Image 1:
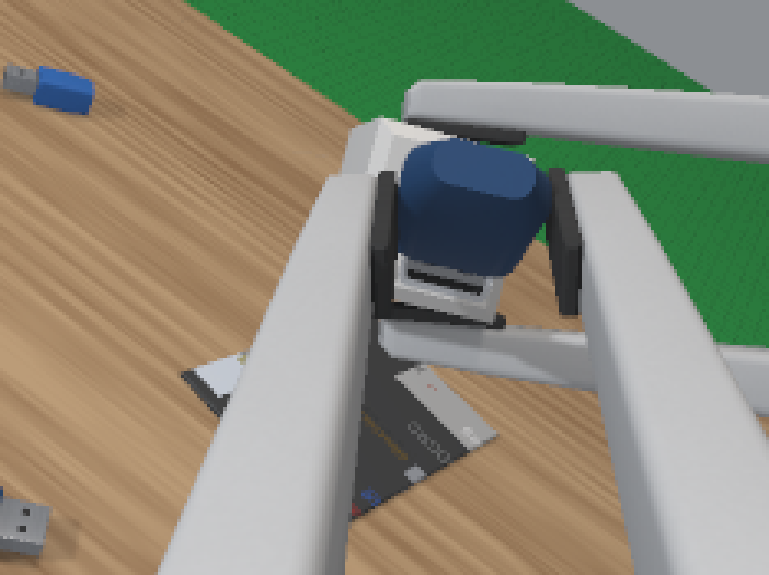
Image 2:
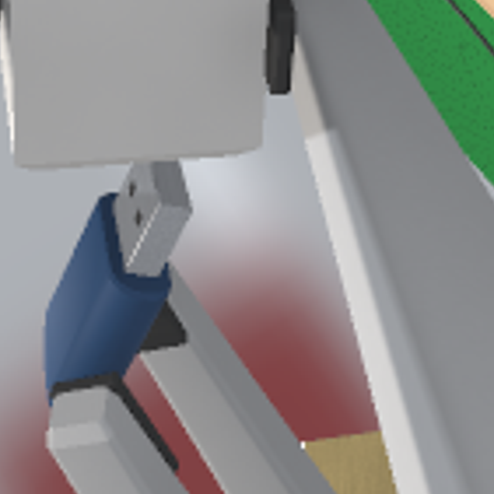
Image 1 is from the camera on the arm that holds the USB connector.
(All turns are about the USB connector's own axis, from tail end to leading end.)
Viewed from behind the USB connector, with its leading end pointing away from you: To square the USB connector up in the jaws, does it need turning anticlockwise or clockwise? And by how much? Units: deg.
anticlockwise, 13 degrees

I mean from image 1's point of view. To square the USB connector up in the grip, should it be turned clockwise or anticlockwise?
anticlockwise

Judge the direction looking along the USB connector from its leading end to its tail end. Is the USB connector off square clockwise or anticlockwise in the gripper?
anticlockwise

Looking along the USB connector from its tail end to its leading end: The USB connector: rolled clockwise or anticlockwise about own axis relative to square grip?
clockwise
